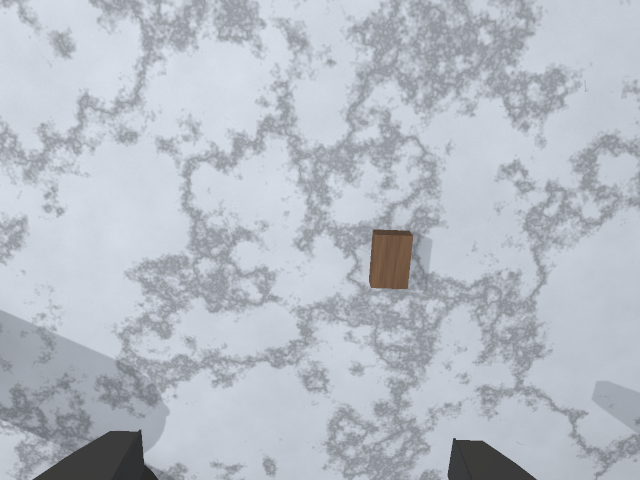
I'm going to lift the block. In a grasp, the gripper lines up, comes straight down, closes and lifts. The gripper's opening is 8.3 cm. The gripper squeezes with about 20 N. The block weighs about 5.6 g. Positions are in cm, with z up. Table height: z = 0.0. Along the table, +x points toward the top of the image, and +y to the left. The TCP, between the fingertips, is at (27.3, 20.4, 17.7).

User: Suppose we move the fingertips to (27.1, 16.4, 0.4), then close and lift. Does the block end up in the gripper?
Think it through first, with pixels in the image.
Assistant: Open fingertips: (303, 250) and (435, 255)
Their height above the table: 0.4 cm
Way in: clear.
The fingers overlap it by 0.7 cm from their tips.
Width at the pads: 2.2 cm
Once gripped, the pads press on it head-on.
Weight: about 5.6 g
Center of mass: (390, 259), 0.3 cm horizontally from the middle of where it's gripped
The pads can hold that.
Answer: Yes

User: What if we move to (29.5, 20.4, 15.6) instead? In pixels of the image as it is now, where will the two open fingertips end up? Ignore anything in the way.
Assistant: (157, 338) and (435, 346)

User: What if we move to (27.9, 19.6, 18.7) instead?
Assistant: (156, 458) and (493, 466)

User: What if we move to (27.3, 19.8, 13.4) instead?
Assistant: (200, 361) and (431, 368)

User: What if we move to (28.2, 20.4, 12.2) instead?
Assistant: (190, 324) and (411, 331)

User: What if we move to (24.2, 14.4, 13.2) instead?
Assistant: (351, 427) and (564, 433)

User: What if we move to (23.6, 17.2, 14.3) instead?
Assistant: (275, 463) and (502, 469)
